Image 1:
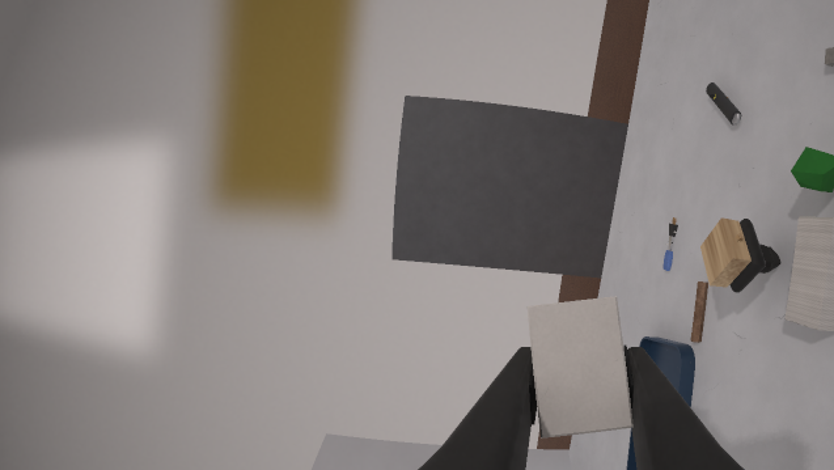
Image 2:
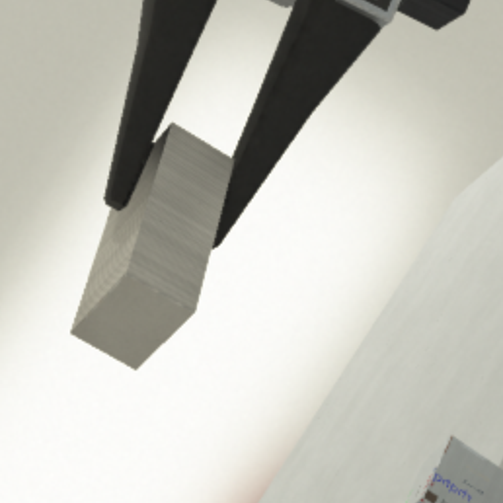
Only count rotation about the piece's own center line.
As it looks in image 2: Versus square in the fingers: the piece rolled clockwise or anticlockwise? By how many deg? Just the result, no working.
clockwise, 7 deg
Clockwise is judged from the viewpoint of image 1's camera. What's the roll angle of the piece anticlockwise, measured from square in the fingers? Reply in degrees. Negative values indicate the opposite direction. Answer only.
7
